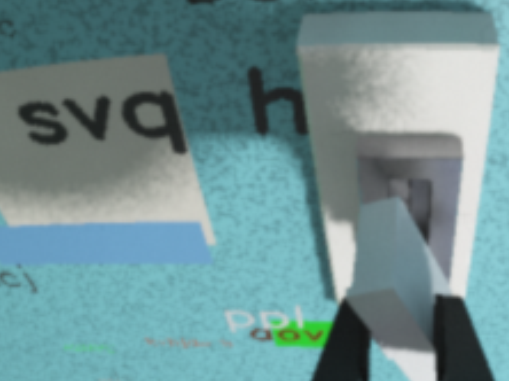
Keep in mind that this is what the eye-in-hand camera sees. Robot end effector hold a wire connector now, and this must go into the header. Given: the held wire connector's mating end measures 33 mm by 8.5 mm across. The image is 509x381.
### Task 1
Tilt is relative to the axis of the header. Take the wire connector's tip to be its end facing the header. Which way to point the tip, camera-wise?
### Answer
Toward the camera.
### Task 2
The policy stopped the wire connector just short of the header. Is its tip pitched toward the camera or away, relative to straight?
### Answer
Its tip is pitched away from the camera.
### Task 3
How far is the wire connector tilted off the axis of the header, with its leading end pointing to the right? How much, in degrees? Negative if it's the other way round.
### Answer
3
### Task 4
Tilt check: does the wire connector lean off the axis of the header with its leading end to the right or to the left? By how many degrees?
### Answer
right, 3°
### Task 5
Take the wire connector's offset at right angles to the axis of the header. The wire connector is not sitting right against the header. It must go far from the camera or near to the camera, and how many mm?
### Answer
Far from the camera, by 4 mm.
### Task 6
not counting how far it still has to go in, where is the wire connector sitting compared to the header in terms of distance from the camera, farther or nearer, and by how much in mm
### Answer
nearer, 4 mm
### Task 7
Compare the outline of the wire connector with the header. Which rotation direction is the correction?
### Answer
Clockwise
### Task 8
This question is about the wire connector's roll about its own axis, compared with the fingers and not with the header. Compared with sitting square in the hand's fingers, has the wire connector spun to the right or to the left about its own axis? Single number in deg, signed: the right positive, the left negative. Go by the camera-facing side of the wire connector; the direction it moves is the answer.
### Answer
-22
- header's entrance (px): (409, 230)
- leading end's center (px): (410, 251)
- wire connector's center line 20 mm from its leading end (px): (406, 331)
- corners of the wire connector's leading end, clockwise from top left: (358, 205), (399, 194), (453, 292), (418, 298)
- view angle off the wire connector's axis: 50°
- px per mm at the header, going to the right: 4.5
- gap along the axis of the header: 9 mm
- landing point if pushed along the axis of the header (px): (409, 218)
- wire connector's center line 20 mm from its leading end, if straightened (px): (411, 334)
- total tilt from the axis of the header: 4°
